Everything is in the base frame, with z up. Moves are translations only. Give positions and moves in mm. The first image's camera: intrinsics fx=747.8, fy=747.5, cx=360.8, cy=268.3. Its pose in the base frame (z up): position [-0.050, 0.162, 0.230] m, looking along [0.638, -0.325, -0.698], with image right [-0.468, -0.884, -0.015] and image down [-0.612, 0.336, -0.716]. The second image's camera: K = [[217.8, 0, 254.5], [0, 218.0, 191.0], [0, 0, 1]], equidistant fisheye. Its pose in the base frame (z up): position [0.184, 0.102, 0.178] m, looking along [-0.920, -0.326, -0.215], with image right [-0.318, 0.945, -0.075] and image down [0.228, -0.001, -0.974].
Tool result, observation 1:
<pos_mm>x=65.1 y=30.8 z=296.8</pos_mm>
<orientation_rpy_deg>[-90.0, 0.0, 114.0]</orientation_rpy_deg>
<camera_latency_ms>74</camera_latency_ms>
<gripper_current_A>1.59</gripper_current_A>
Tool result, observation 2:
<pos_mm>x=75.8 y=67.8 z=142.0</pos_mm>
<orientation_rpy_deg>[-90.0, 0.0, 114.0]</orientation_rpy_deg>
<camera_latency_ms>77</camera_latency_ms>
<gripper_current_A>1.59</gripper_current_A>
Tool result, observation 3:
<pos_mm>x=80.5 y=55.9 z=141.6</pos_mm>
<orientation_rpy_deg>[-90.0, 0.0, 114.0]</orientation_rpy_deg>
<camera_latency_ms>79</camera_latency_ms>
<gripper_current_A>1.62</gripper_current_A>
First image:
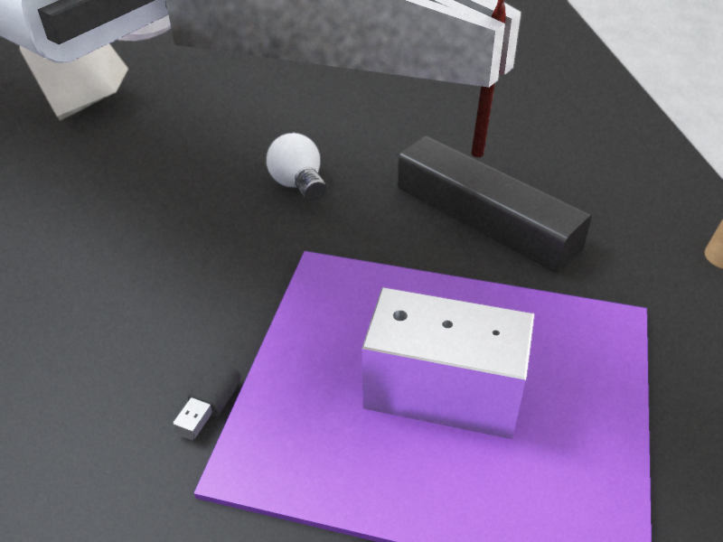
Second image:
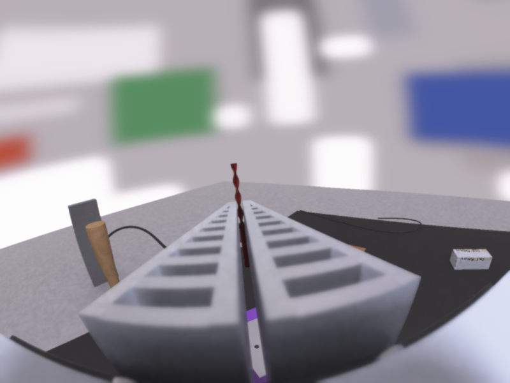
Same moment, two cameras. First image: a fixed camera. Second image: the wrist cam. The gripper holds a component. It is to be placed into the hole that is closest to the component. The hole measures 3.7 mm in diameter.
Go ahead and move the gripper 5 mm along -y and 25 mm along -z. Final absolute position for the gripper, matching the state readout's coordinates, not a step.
x=80.5 y=50.9 z=116.6
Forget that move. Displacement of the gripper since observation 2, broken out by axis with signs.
x=4.7 y=-11.9 z=-0.4
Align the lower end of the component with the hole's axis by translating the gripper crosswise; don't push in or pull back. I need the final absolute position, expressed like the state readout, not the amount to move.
x=84.5 y=57.3 z=141.6
